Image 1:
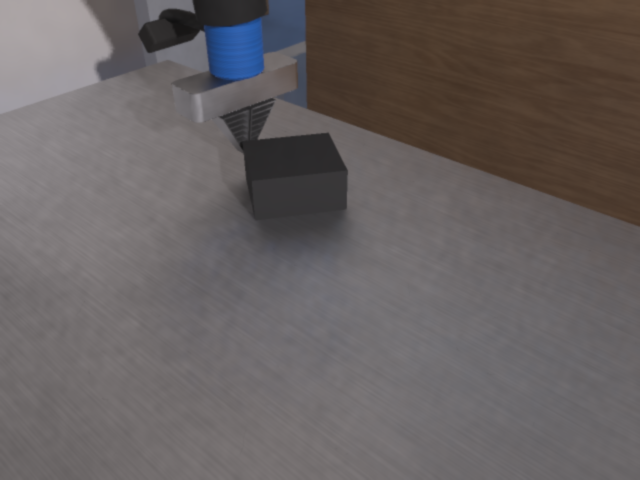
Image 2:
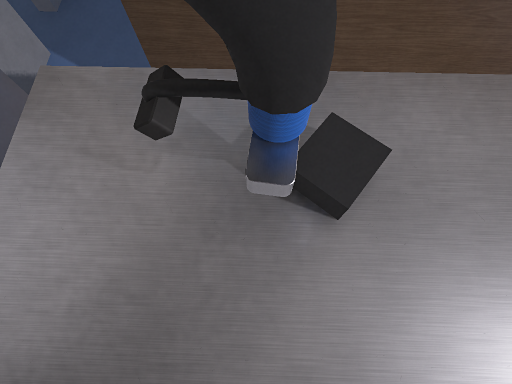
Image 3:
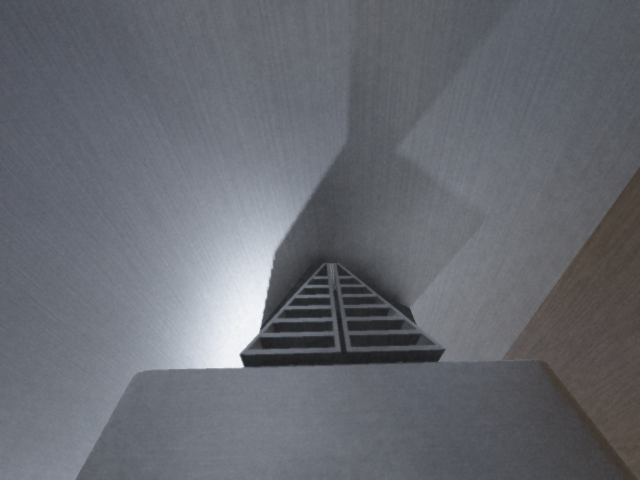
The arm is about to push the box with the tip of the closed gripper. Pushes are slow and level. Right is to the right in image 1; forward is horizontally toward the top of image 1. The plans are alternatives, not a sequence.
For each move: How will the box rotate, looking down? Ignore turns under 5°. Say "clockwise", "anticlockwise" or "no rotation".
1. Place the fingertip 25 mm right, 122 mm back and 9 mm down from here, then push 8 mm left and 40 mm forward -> clockwise
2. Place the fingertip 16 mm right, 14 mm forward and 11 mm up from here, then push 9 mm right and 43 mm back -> anticlockwise
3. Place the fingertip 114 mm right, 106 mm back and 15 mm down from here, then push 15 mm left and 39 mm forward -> anticlockwise
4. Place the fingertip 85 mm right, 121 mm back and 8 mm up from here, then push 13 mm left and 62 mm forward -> anticlockwise
